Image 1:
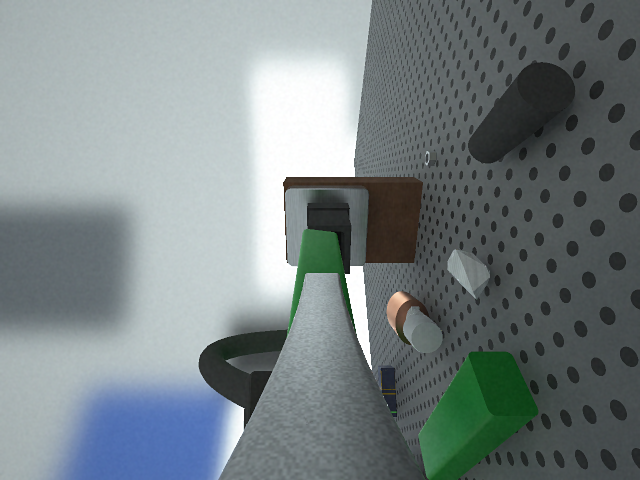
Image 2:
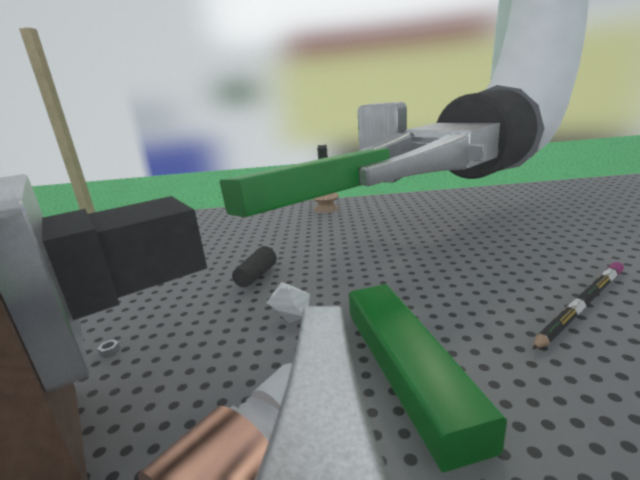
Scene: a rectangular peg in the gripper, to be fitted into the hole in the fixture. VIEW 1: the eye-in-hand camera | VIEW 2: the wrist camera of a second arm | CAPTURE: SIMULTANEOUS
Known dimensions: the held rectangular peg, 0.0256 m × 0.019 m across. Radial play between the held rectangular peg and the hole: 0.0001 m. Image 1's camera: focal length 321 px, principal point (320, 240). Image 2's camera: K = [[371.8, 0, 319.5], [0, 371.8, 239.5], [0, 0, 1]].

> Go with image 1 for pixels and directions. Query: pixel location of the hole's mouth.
(329, 250)
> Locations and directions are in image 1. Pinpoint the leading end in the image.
(317, 252)
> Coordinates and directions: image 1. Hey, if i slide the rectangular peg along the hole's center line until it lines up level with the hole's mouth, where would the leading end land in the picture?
(317, 236)
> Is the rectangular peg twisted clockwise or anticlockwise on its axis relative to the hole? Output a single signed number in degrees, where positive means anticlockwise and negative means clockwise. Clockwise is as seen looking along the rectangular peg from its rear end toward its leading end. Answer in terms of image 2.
-7
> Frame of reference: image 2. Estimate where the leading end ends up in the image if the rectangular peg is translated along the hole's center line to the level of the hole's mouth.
(179, 210)
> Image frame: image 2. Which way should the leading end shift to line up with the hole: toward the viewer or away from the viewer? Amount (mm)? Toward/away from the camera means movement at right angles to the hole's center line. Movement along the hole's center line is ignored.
7 mm toward
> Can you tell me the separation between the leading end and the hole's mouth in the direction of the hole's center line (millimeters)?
27
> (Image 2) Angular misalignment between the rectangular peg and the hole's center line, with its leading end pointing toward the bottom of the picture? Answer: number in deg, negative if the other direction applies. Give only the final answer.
0
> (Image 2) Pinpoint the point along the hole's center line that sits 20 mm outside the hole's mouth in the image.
(230, 219)
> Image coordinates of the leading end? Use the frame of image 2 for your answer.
(232, 198)
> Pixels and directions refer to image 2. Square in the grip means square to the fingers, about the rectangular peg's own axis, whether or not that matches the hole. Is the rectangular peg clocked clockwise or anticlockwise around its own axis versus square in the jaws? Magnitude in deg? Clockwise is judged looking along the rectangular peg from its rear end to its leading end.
7 deg clockwise
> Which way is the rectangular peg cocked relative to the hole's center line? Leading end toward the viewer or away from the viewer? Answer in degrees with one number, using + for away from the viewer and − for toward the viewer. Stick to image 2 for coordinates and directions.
-2
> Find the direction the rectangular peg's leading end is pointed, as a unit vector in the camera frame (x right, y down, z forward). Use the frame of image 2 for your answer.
[-0.79, 0.28, -0.55]
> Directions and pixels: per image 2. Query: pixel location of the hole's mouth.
(189, 230)
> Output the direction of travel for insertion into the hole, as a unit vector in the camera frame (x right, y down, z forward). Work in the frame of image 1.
[0.00, -0.35, 0.94]
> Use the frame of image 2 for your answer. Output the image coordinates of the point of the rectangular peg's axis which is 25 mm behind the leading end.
(274, 187)
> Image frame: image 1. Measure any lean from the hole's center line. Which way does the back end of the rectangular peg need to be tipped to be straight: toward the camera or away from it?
The back end needs to be tipped away from the camera.
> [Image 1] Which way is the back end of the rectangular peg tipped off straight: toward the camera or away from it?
The back end is tipped toward the camera.
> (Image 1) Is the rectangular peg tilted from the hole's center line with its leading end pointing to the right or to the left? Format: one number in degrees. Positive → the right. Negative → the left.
0
